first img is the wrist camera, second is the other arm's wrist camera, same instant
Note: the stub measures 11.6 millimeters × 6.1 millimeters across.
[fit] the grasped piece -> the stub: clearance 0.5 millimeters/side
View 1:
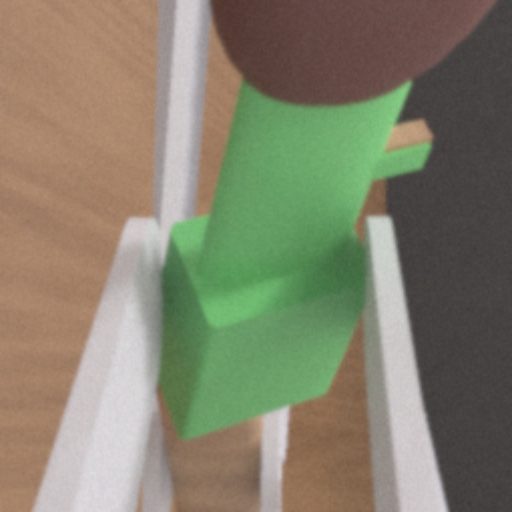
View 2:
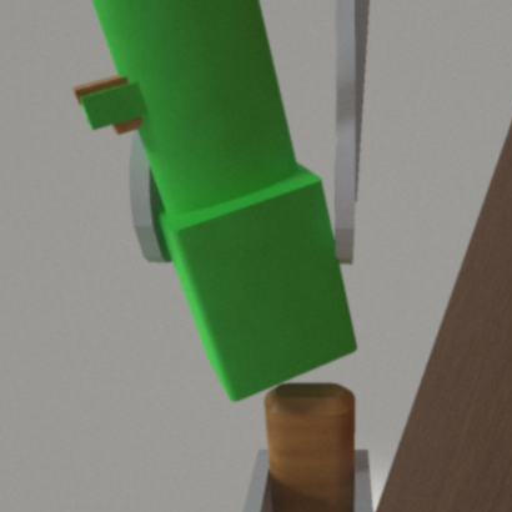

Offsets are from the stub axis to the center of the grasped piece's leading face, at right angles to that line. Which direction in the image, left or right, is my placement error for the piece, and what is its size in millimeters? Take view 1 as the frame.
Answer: Right, 3.1 mm
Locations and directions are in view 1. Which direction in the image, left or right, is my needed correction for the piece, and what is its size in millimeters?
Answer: Left, 3.1 mm
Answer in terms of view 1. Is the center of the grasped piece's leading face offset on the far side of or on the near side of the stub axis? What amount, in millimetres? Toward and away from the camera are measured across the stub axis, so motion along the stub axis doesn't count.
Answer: near side, 2.2 mm
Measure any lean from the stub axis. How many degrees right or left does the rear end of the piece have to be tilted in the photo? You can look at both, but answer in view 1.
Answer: 10.6° left.
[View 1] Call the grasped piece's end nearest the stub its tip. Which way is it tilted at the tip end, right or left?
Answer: left
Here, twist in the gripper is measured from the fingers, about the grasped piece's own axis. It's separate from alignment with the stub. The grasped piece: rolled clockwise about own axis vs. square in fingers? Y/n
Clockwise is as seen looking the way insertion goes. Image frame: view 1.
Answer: no
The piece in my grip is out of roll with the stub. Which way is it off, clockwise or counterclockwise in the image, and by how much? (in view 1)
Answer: Counterclockwise, by 24.7°.
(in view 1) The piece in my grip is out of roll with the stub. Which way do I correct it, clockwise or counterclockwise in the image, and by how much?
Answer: Clockwise, by 24.7°.
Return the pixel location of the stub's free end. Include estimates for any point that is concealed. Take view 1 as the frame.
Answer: [207, 373]
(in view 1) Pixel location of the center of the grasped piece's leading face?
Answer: [236, 370]
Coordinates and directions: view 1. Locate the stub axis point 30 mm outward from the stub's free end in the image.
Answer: [190, 207]
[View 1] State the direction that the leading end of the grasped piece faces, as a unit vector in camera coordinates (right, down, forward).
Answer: [-0.19, 0.69, 0.69]
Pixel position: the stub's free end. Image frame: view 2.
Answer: [309, 390]
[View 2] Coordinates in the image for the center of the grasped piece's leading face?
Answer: [282, 356]
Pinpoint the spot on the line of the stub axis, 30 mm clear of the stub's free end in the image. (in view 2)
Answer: [301, 156]
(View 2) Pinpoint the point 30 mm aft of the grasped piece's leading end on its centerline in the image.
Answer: [212, 116]
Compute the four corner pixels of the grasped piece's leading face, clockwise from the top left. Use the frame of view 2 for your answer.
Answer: [207, 360], [324, 313], [360, 351], [232, 405]
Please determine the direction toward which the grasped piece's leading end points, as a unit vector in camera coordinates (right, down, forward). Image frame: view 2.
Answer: [0.19, 0.82, 0.55]
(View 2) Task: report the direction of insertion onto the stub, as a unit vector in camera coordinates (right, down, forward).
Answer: [0.00, 0.83, 0.55]
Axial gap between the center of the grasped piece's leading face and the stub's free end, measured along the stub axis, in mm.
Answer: 4.0 mm
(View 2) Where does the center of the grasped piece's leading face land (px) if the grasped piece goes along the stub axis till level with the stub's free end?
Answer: [283, 382]
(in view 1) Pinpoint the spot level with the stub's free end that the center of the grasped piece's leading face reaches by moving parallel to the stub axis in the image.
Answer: [237, 388]
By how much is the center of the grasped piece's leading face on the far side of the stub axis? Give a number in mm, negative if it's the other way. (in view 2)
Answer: 2.0
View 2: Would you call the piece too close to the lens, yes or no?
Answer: No
